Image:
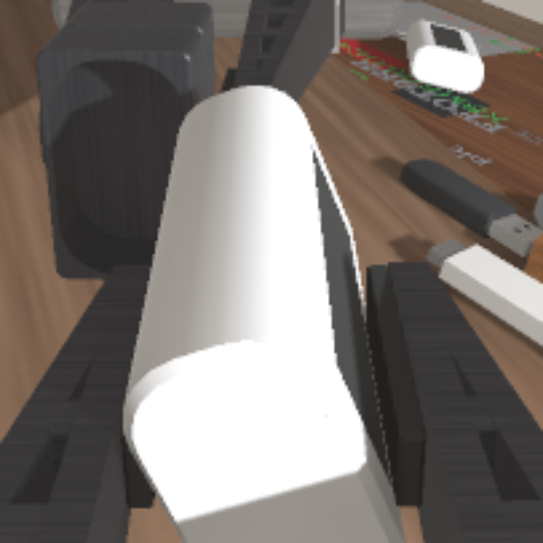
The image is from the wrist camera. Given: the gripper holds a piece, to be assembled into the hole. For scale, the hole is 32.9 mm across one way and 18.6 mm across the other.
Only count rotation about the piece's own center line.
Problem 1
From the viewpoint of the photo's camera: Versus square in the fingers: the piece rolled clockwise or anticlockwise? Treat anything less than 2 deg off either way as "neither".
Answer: Anticlockwise
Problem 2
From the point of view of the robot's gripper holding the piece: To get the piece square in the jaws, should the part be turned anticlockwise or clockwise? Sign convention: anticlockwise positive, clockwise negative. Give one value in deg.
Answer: -20
